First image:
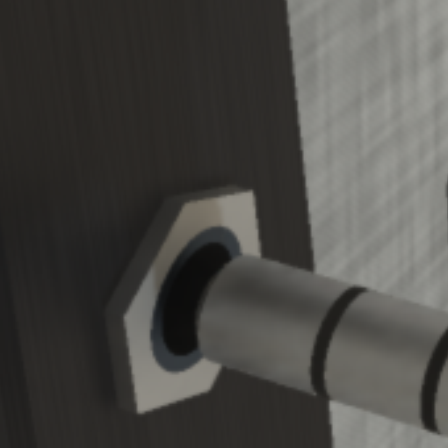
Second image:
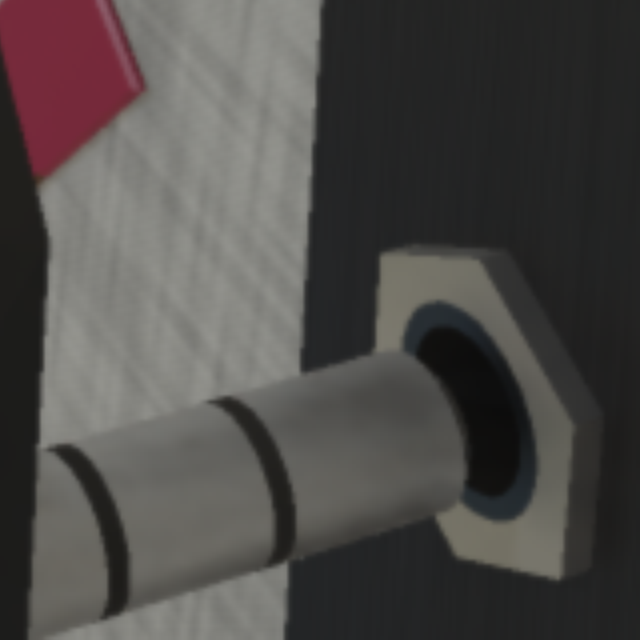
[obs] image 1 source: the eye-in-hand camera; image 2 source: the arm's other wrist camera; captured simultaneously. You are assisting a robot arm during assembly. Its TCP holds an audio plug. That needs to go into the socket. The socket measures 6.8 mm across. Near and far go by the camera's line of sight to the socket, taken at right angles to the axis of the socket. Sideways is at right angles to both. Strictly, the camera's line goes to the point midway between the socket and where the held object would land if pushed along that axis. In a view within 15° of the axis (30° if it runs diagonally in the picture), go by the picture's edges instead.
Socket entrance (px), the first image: (197, 298)
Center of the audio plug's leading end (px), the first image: (219, 303)
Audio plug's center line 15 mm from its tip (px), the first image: (427, 367)
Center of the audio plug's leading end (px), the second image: (434, 424)
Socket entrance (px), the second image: (467, 410)
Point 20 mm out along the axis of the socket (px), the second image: (45, 537)
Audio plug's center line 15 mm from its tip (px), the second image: (120, 519)
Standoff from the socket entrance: 0.002 m
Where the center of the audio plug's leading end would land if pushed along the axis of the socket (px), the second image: (468, 414)
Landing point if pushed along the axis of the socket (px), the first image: (196, 297)
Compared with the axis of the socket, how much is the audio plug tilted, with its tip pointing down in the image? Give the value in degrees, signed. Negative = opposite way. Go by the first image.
0
